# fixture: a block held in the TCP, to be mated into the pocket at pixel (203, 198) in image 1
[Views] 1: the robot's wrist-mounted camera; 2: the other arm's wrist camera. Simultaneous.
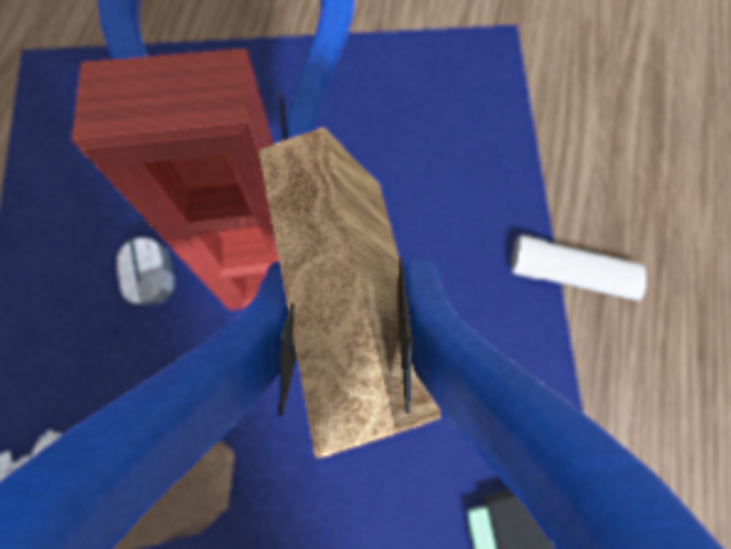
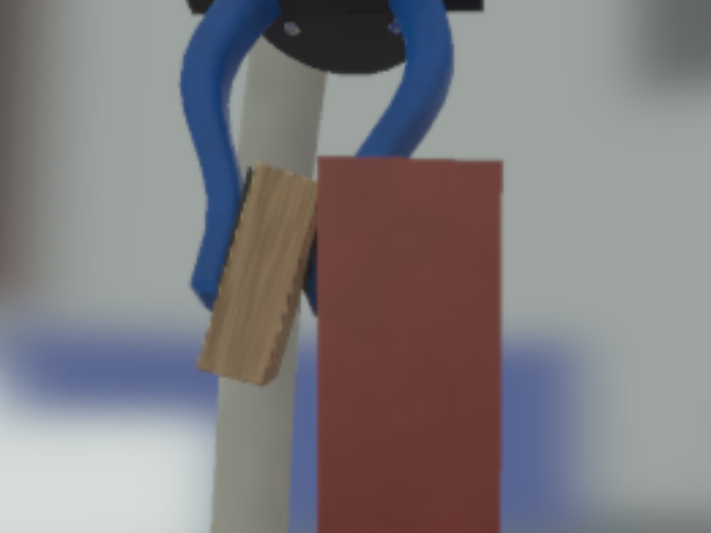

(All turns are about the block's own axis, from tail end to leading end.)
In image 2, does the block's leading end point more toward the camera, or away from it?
toward

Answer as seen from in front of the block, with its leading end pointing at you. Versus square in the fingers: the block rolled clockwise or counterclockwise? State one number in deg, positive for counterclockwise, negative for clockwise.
-15.8

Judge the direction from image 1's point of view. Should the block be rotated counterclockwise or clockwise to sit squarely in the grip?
clockwise
